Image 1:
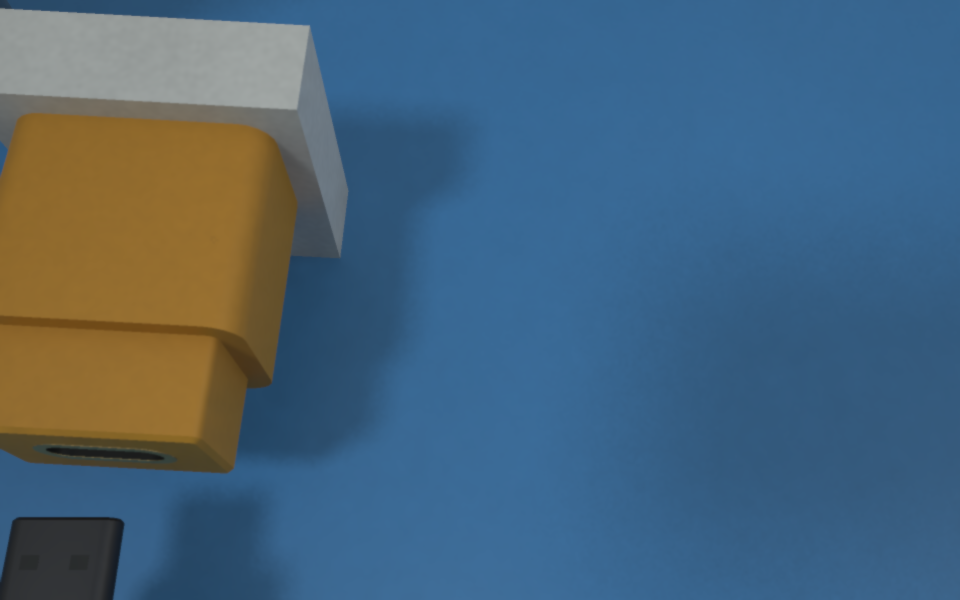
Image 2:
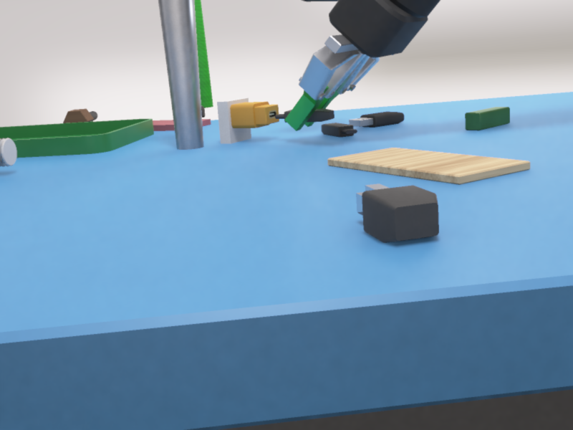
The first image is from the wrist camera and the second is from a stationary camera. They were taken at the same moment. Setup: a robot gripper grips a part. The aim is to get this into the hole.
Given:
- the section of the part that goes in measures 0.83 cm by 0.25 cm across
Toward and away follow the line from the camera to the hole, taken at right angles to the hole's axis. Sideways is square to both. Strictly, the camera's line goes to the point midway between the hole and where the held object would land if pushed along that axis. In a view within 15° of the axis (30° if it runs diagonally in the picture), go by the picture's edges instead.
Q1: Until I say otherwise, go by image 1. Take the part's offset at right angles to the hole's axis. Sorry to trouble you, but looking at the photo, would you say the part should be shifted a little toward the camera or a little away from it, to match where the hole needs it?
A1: toward
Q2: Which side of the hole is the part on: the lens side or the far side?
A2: the far side
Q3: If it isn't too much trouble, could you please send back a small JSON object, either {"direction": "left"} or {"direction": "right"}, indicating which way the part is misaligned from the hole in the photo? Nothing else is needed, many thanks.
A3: {"direction": "left"}
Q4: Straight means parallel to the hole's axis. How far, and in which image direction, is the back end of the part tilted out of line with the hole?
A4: 3° to the right
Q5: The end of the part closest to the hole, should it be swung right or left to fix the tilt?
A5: It should be swung right.
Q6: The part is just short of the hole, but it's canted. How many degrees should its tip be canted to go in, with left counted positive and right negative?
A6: -3°
